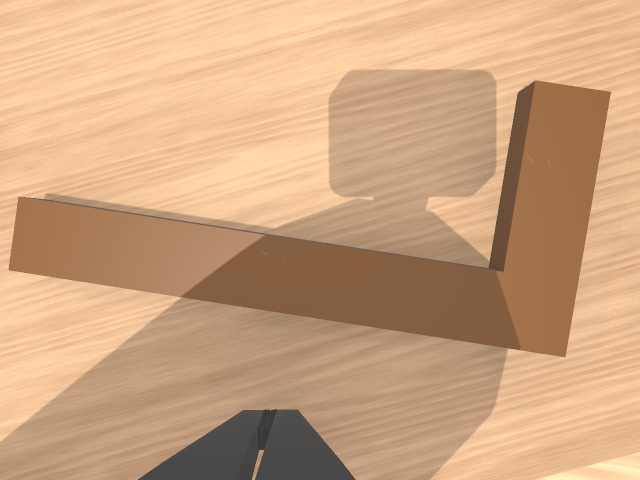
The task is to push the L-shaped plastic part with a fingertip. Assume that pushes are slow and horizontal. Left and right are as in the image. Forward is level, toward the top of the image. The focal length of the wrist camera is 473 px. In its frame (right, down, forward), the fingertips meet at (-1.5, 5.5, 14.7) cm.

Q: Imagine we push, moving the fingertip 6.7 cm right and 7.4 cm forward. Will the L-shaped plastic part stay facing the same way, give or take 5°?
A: No
